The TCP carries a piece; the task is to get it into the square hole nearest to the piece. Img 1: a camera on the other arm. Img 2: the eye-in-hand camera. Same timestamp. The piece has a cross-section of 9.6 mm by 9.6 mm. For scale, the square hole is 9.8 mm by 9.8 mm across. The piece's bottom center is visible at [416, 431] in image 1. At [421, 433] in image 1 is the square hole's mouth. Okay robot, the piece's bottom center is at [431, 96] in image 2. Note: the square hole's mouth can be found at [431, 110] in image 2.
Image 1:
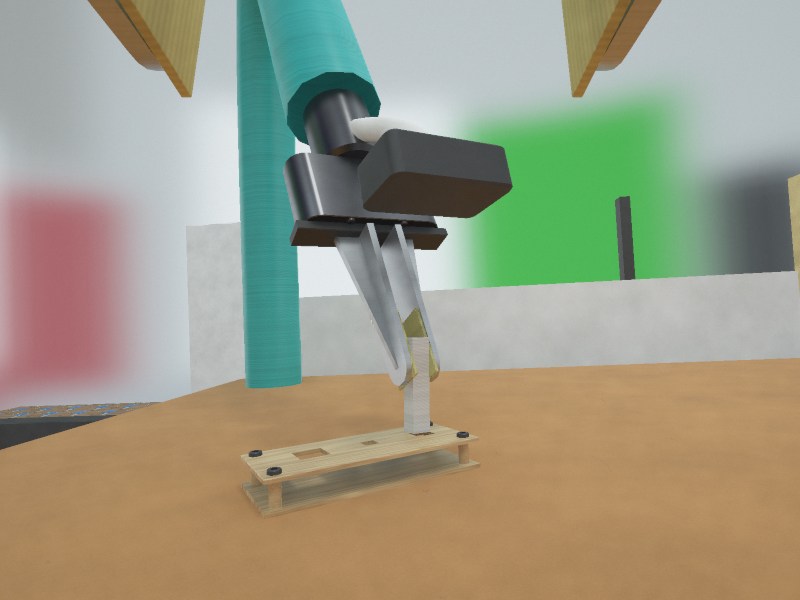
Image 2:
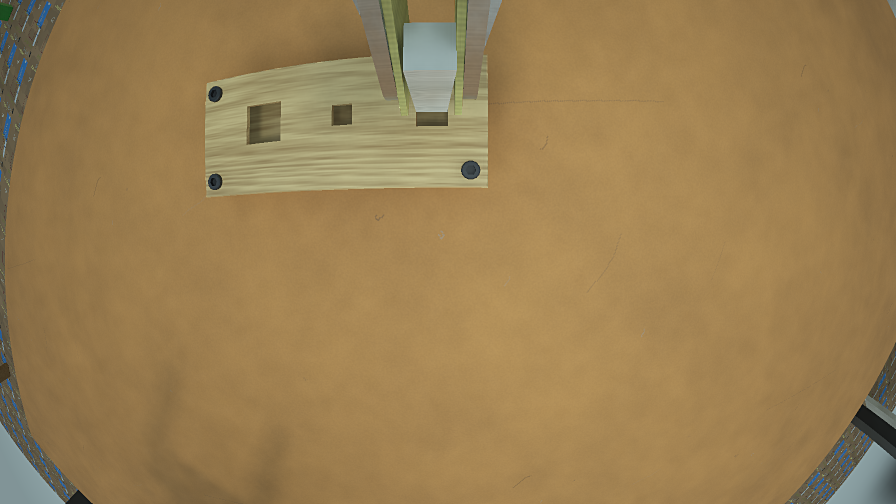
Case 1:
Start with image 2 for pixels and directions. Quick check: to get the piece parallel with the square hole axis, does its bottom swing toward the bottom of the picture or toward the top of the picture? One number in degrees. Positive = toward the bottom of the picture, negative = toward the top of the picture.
1
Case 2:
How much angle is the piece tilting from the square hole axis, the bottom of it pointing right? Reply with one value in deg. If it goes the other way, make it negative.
-2
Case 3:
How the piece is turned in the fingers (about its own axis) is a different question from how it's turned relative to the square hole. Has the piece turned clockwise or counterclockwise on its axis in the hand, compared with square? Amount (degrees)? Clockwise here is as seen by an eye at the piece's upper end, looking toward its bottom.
0°
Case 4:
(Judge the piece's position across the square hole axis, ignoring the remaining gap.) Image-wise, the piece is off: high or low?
High
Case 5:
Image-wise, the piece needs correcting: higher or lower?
Lower
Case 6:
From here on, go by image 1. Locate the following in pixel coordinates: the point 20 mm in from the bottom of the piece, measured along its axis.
[416, 391]
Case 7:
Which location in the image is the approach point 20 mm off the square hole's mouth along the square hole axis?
[419, 393]
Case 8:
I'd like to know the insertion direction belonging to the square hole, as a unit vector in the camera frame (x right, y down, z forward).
[0.05, 1.00, -0.04]
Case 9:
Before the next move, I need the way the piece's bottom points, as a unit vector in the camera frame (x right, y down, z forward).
[0.01, 1.00, -0.05]
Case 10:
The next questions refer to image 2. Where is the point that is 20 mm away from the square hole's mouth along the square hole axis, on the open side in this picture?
[428, 97]
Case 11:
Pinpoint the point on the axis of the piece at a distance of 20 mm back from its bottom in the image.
[431, 81]
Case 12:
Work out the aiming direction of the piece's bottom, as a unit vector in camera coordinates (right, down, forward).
[-0.04, -0.23, 0.97]
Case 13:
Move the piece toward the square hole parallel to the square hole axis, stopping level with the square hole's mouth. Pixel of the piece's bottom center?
[431, 97]
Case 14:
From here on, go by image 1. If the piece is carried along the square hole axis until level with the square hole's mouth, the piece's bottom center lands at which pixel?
[416, 431]
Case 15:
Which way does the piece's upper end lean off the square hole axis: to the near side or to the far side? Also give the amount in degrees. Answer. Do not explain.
Far side, 1°
